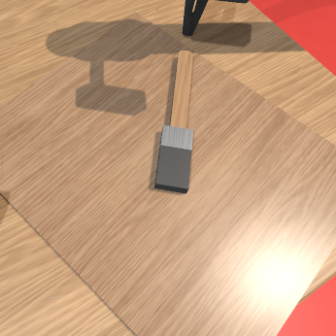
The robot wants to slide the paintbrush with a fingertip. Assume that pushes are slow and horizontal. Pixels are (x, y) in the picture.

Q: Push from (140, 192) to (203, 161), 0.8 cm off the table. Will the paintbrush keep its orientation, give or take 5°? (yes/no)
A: no
